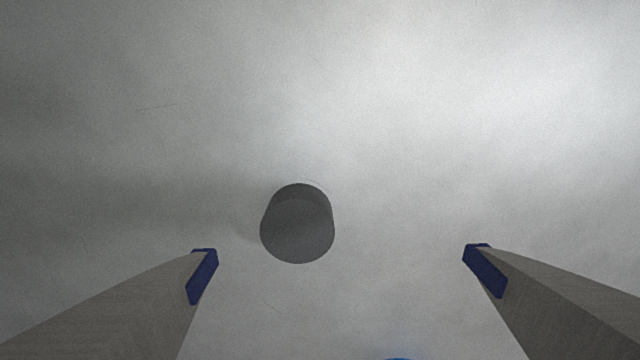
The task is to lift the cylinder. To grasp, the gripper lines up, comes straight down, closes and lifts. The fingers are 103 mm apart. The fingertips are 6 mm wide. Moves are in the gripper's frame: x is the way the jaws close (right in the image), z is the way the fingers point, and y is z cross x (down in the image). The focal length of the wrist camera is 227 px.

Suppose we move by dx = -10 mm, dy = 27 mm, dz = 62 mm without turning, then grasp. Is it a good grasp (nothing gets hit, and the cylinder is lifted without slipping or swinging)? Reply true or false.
true

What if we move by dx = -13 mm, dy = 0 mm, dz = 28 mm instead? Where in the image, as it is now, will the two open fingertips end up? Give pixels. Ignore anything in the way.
[214, 221] and [406, 218]

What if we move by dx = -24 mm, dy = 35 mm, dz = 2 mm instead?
[181, 314] and [395, 309]

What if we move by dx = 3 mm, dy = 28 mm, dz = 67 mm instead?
[265, 227] and [404, 225]

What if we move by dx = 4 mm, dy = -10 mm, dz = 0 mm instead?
[225, 236] and [477, 232]
